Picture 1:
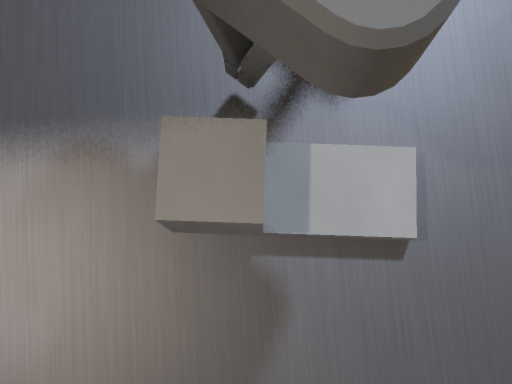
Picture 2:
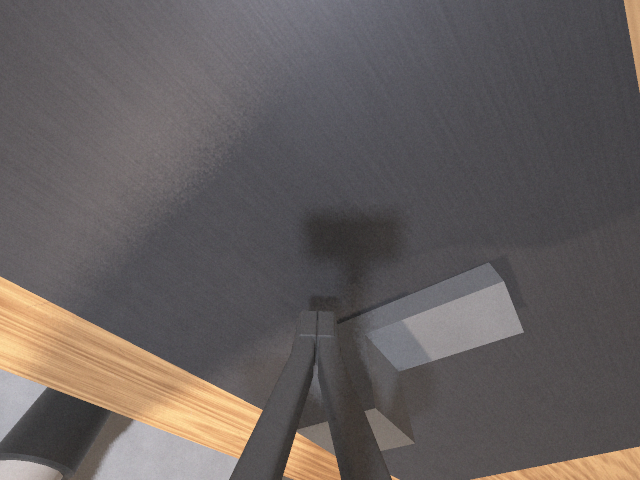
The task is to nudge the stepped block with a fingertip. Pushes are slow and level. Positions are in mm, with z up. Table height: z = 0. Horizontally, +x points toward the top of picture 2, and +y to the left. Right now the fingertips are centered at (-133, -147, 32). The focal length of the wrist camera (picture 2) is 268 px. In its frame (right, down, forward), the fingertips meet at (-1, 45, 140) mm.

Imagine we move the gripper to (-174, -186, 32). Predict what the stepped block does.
It slides, and turns clockwise by about 25° (seen from above).

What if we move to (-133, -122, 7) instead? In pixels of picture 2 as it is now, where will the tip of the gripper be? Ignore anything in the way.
(276, 291)
